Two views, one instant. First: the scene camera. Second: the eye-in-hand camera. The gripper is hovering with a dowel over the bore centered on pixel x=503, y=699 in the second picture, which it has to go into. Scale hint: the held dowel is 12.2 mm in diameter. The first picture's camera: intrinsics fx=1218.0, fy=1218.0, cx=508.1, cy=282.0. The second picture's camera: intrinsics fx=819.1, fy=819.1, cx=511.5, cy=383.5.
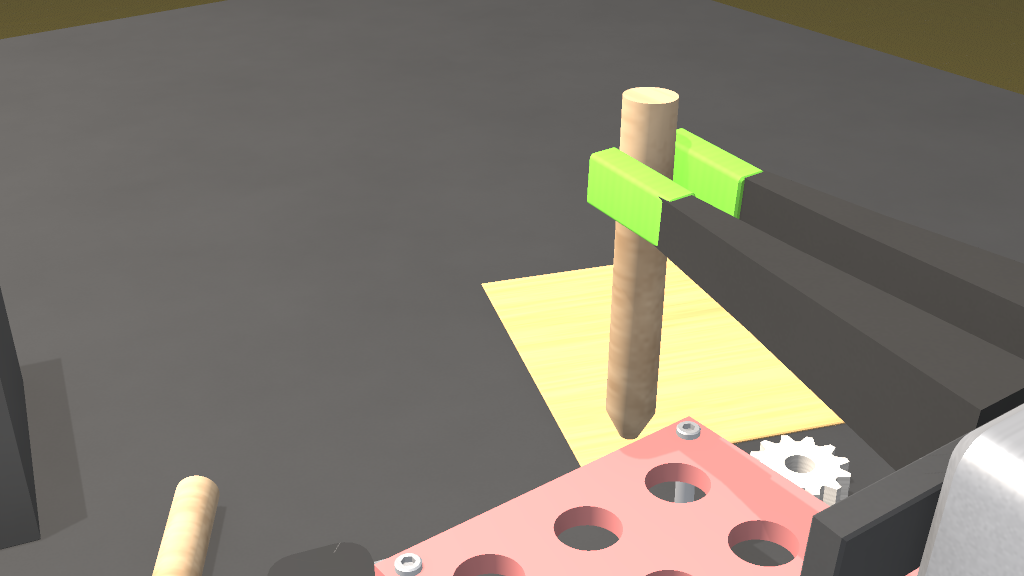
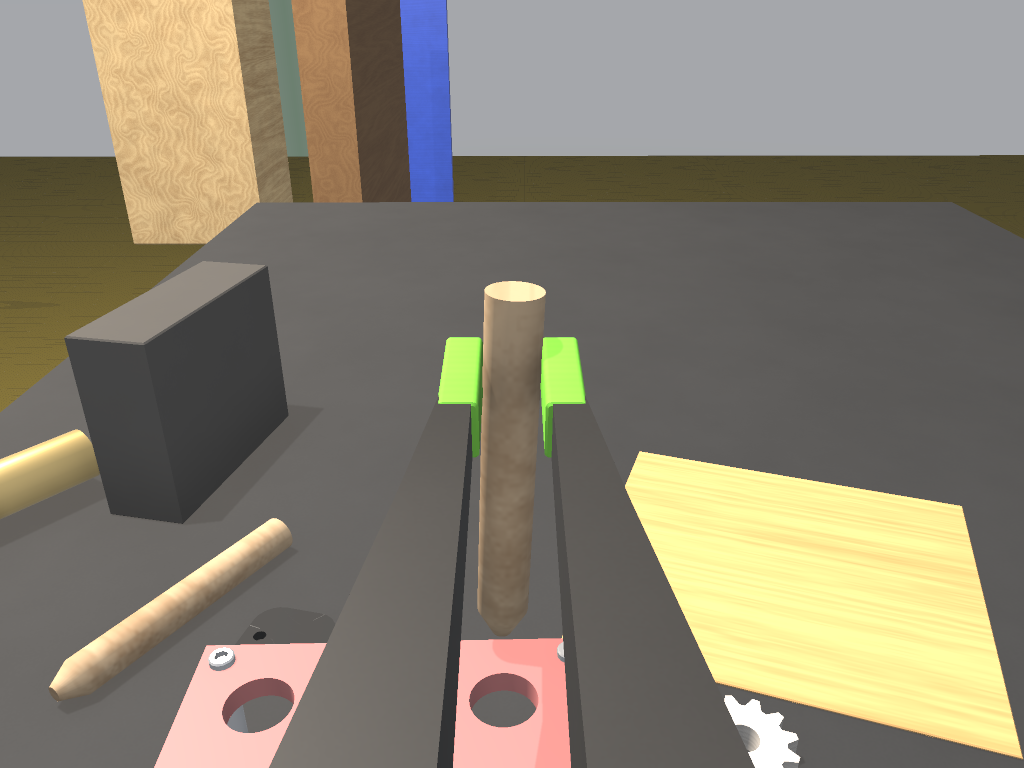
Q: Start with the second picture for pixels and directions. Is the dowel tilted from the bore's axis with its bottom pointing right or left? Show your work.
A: Bottom at x=501, y=629
50 mm back along its center line: x=508, y=452
If it were straight, that would be at x=499, y=453
The difference has a component of 9.2 px right
At about 4.59 px/mm, that's 9.2 / 4.59 = 2.0 mm
Its tail end leans asin(2.0 / 50) = 2° that way, so its bottom points left
Answer: left

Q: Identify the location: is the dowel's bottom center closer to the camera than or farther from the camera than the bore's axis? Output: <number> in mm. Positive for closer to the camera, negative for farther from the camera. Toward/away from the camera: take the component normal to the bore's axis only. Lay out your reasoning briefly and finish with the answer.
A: The second picture: bottom at x=501, y=629, bore at x=503, y=699
The first picture: bottom at x=628, y=434, bore at x=677, y=482
Let g be the gap along the axis, d the offset away from the second picture's camera, and s the offset to the right in the second picture
s ≈ -0.3 mm
In the second picture it looks 15.9 mm out along the axis: 0.68 g + 0.73 d = 15.9
In the first picture it looks -12.6 mm across the axis (right is positive): -0.71 d + 0.71 s = -12.6
Solving: g = 4.7 mm, d = 17.4 mm
Answer: -17.4
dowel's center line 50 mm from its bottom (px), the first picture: x=640, y=251
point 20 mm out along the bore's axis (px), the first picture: x=681, y=412
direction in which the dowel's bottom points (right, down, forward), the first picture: [-0.01, 0.90, 0.44]
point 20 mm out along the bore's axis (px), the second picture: x=503, y=631
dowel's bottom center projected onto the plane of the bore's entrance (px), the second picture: x=501, y=643
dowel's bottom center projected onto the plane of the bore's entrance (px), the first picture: x=628, y=448

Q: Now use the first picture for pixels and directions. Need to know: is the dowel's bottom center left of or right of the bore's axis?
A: left

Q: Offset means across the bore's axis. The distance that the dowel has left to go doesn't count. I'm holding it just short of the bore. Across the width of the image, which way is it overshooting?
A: To the left.
